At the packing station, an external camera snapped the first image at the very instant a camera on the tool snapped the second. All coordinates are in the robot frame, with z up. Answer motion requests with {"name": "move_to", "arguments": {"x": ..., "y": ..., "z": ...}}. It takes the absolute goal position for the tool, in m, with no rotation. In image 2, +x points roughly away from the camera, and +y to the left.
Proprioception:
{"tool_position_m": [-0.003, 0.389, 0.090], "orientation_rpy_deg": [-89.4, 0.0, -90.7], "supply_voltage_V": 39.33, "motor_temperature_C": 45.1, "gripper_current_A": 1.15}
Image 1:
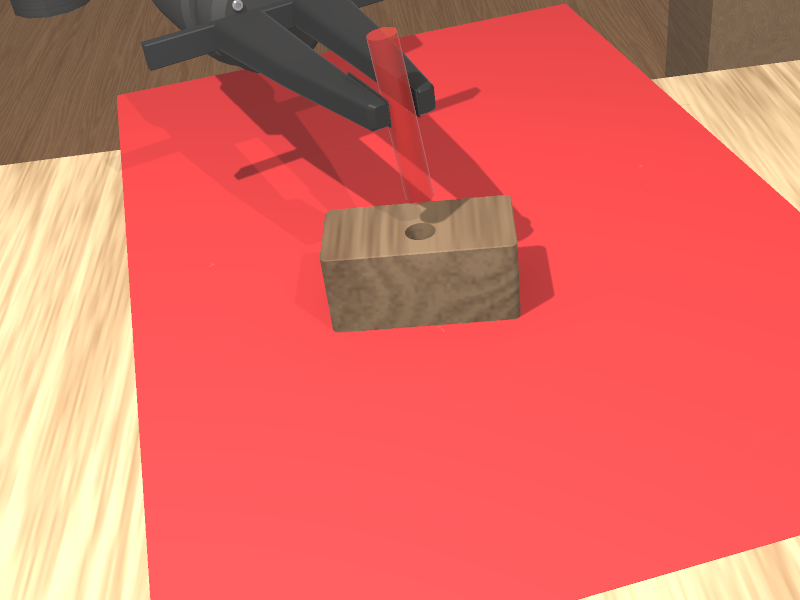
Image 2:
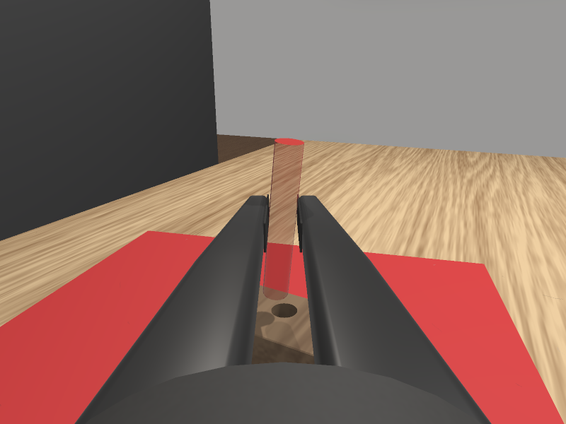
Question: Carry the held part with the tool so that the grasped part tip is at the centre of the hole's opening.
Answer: {"name": "move_to", "arguments": {"x": 0.002, "y": 0.385, "z": 0.078}}
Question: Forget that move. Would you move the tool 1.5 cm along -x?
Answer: {"name": "move_to", "arguments": {"x": -0.018, "y": 0.389, "z": 0.090}}
